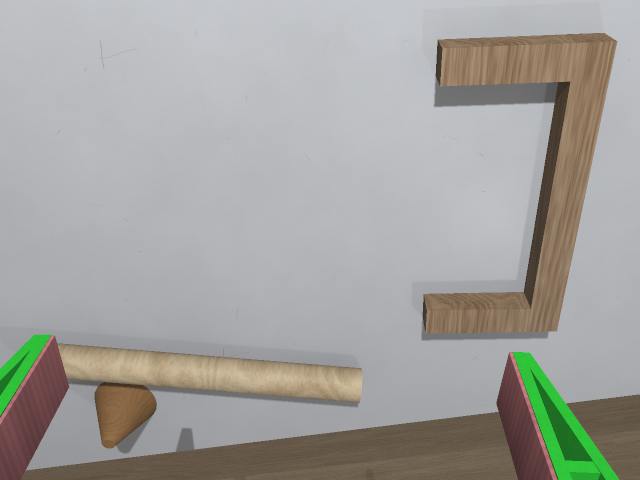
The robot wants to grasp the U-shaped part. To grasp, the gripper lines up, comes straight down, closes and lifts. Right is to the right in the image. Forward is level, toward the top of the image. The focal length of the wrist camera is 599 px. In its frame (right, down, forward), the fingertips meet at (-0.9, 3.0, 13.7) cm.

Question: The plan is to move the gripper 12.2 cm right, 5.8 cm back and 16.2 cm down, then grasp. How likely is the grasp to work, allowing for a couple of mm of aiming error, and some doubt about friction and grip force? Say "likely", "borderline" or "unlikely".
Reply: likely

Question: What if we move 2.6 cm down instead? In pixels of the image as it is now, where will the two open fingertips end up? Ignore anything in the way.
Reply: (100, 294) and (480, 307)

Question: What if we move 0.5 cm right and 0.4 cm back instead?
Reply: (87, 374) and (521, 391)
